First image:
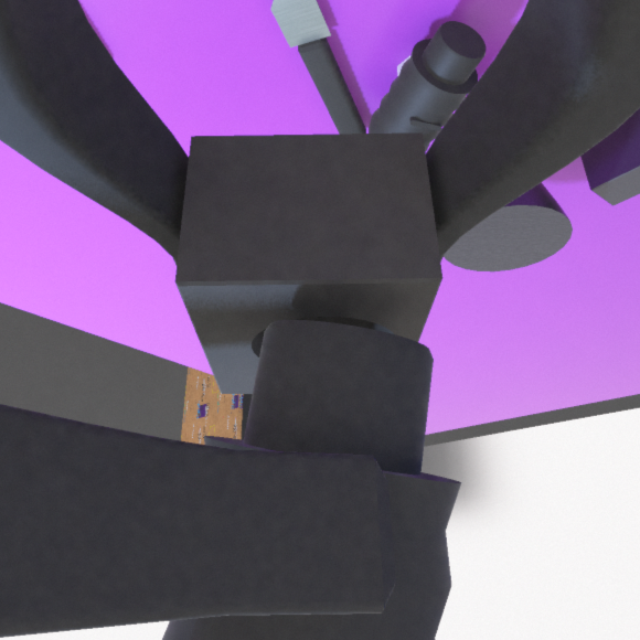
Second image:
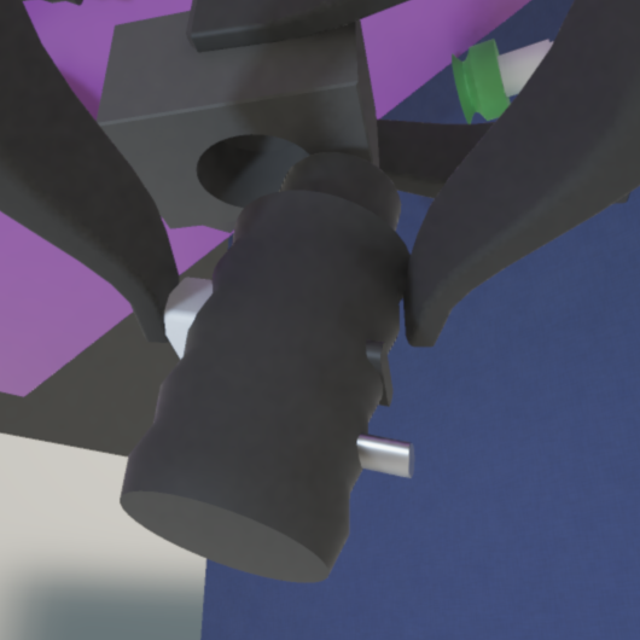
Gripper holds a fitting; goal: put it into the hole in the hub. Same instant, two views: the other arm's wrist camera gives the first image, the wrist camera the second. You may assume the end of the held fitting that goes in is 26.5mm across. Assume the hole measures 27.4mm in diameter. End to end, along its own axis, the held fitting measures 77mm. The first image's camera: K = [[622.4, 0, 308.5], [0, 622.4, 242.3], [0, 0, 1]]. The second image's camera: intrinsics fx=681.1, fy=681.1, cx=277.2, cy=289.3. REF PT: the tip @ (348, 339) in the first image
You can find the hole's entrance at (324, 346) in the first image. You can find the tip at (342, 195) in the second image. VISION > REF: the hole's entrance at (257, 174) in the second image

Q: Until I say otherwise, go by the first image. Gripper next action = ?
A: Swing the fitting's tail end 11° to the right and 14° toward the viewer, pivoting on its tip. Move the fitting 4 mm to the left and 19 mm away from the viewer. Then slide it straight in.
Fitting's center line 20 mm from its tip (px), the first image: (328, 473)
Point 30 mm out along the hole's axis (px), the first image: (329, 520)
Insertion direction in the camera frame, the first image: [-0.01, -0.86, 0.52]
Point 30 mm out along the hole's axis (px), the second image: (251, 292)
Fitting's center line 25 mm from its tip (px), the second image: (311, 283)
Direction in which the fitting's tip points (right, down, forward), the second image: [0.30, -0.78, 0.55]
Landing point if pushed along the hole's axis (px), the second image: (342, 173)
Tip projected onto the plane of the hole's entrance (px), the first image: (347, 303)
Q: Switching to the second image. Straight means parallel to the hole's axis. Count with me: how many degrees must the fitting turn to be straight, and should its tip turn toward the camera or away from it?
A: 7 degrees, toward the camera.
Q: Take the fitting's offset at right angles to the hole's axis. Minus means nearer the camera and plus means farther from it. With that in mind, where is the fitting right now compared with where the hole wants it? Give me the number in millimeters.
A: -1 mm
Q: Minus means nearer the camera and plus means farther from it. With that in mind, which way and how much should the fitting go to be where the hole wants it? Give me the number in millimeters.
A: +1 mm
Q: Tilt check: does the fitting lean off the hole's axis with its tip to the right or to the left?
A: Right
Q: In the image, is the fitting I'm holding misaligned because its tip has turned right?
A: Yes
